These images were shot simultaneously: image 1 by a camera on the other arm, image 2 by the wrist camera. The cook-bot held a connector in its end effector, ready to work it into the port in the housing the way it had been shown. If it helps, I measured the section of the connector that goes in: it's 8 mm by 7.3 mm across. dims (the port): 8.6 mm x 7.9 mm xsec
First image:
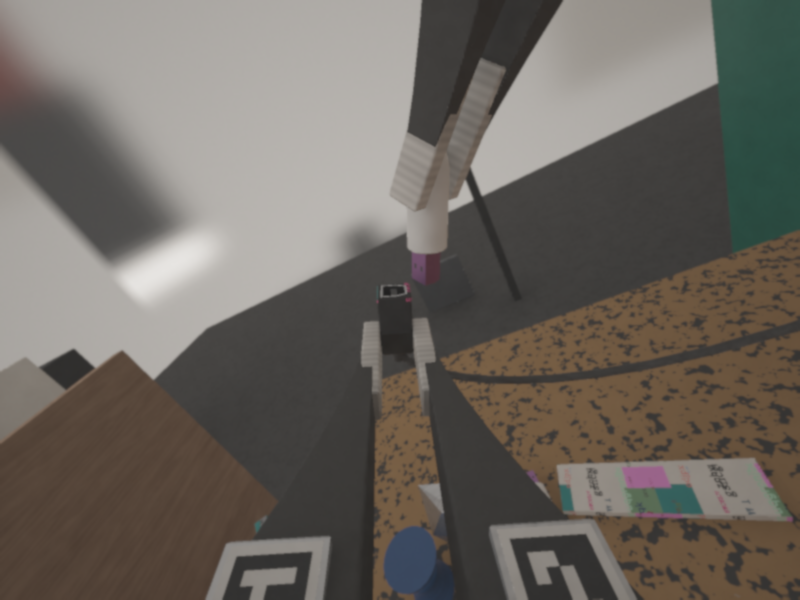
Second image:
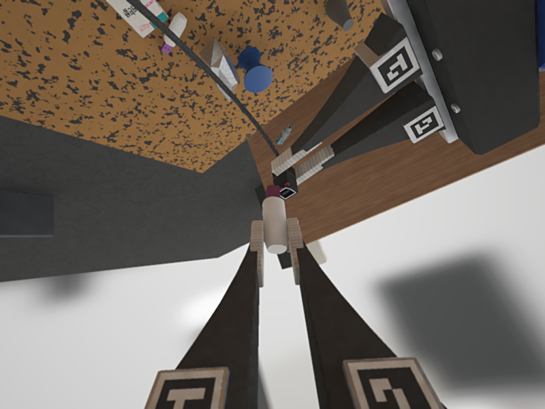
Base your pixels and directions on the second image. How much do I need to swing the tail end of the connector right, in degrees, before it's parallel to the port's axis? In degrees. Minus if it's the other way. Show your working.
Tip at [272, 189]
30 mm back along its center line: [275, 227]
If it were straight, that would be at [275, 228]
The difference has a component of 0.3 px right
At about 1.78 px/mm, that's 0.3 / 1.78 = 0.2 mm
Its tail end leans asin(0.2 / 30) = 0° that way
Final answer: 0
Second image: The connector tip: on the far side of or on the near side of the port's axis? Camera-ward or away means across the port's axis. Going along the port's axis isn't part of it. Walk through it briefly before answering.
The second image: tip at [272, 189], port at [286, 193]
The first image: tip at [426, 279], port at [393, 290]
Let g be the gap along the axis, d the offset away from the second image's camera, and s the offset to the right in the second image
s ≈ -9.1 mm
In the second image it looks -3.7 mm out along the axis: 0.76 g + 0.65 d + 0.02 s = -3.7
In the first image it looks 12.2 mm across the axis (right is positive): -0.78 d - 0.62 s = 12.2
Solving: g = 2.6 mm, d = -8.4 mm
Final answer: near side
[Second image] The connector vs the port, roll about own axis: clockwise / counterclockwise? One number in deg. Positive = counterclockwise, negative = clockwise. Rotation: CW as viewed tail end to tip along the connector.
30
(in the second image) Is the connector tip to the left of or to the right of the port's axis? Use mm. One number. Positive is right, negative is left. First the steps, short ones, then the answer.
Tip at [272, 189], port at [286, 193]
Gap along the axis ≈ 2.5 mm
Pushed straight in, it lands at [271, 186]
Its miss has a component of 13.6 px left
Scale that way ≈ 1.5 px/mm
Offset = 13.6 / 1.5 = 9.1 mm
Final answer: -9.1
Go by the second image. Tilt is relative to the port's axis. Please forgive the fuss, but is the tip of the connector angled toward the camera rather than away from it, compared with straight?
No
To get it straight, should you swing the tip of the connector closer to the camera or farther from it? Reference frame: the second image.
closer
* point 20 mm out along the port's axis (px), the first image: [390, 236]
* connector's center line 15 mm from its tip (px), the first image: [427, 239]
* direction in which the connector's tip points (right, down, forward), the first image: [0.04, 0.89, 0.45]
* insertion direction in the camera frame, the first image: [0.06, 0.90, 0.43]
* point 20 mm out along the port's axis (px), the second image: [289, 217]
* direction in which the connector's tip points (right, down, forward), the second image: [-0.04, -0.75, 0.66]
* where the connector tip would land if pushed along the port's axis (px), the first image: [426, 286]
